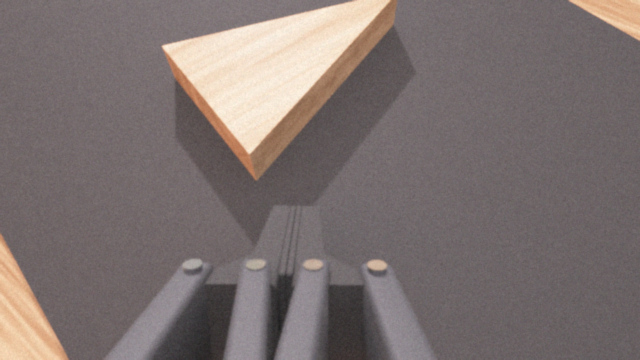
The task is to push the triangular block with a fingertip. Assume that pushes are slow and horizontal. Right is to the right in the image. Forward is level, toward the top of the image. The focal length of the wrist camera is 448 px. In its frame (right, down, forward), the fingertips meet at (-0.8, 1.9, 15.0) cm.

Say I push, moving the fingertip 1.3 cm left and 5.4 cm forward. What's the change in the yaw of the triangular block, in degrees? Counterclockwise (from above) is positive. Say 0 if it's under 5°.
-22

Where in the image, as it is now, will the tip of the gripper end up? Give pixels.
(267, 111)

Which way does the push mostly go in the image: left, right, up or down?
up

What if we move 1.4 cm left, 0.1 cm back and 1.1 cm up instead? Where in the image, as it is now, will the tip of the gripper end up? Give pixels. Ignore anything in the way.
(249, 227)

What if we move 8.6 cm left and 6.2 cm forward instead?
(90, 97)

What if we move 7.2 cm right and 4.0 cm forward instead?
(490, 137)
